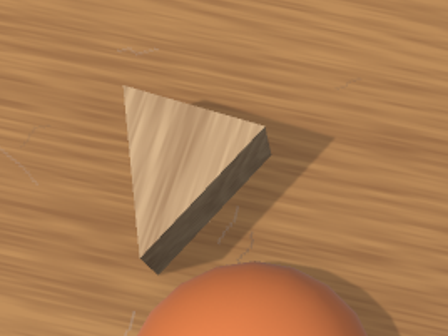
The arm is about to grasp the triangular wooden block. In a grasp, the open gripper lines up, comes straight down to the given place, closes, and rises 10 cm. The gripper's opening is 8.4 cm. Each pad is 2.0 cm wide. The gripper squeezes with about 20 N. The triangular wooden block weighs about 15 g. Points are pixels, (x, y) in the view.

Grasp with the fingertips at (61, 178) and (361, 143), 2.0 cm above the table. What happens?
It's held firmly, and lifts cleanly.
